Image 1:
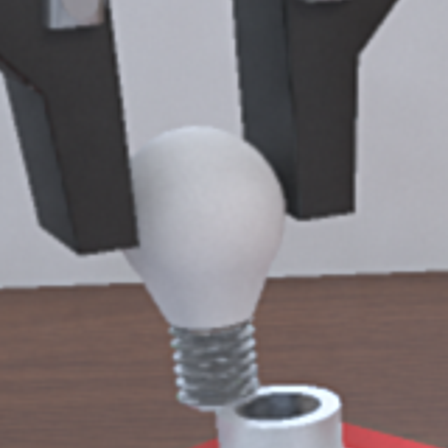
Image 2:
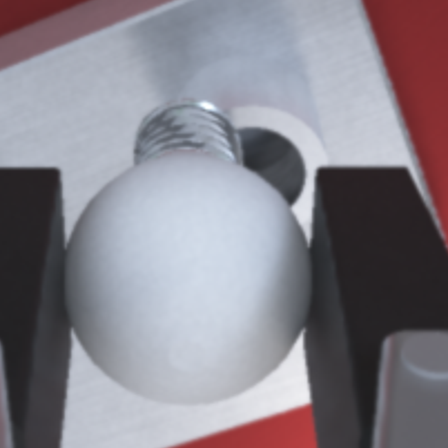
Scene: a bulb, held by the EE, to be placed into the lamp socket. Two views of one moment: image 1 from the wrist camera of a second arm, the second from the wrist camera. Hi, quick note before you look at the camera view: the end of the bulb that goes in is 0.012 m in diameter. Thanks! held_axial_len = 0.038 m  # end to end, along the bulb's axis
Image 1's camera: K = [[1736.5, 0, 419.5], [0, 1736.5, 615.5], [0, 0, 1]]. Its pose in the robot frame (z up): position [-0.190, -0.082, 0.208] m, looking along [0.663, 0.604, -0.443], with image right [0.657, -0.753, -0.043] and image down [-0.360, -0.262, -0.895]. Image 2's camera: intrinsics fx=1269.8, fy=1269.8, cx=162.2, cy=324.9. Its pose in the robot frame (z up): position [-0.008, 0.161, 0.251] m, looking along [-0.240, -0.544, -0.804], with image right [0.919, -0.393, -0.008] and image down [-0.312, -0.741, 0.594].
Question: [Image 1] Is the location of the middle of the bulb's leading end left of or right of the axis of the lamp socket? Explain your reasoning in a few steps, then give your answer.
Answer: Leading end at [219, 397], lamp socket at [277, 406]
Gap along the axis ≈ 1.3 mm
Pushed straight in, it lands at [219, 405]
Its miss has a component of 57.7 px left
Scale that way ≈ 6.99 px/mm
Offset = 57.7 / 6.99 = 8.3 mm
Final answer: left
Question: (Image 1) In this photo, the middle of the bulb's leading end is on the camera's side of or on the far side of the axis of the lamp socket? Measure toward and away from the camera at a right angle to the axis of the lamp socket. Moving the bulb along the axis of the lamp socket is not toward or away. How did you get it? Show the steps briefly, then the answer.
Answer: Image 1: leading end at [219, 397], lamp socket at [277, 406]
Image 2: leading end at [187, 145], lamp socket at [250, 177]
Let g be the gap along the axis, d the offset away from image 1's camera, and s the offset to the right in image 1
s ≈ -8.3 mm
In image 1 it looks 1.9 mm out along the axis: 0.94 g + 0.33 d + 0.01 s = 1.9
In image 2 it looks -4.1 mm out along the axis: 0.5 g - 0.78 d + 0.38 s = -4.1
Solving: g = 1.4 mm, d = 2.1 mm
Final answer: far side
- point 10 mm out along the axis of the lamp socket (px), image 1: [272, 338]
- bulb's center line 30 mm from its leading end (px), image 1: [196, 187]
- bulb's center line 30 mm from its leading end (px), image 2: [187, 303]
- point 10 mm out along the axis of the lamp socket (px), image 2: [254, 224]
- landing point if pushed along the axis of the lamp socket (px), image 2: [187, 139]
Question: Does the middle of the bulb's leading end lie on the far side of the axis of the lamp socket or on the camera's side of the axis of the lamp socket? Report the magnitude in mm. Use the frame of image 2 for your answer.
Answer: camera's side, 5.2 mm
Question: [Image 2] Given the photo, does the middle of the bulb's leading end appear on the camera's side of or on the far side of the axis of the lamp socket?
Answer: camera's side
